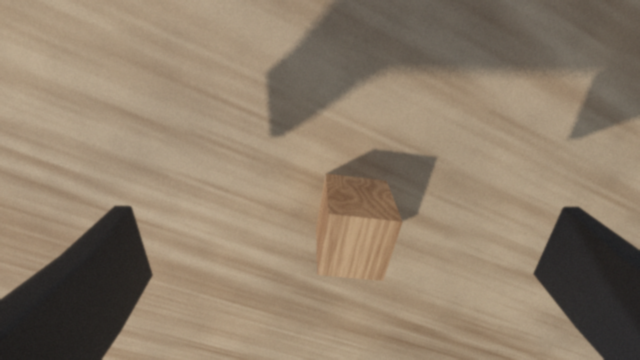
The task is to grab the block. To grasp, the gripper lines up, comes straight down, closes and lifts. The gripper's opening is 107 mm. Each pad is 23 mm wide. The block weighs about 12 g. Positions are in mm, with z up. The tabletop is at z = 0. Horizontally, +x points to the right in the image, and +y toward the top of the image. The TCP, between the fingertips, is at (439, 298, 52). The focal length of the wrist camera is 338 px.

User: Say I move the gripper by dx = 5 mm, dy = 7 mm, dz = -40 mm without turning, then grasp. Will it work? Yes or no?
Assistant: No

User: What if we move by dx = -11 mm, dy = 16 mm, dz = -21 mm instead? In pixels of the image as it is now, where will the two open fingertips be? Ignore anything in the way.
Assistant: (123, 153) and (487, 155)

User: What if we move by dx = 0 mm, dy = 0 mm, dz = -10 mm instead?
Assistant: (158, 220) and (526, 220)
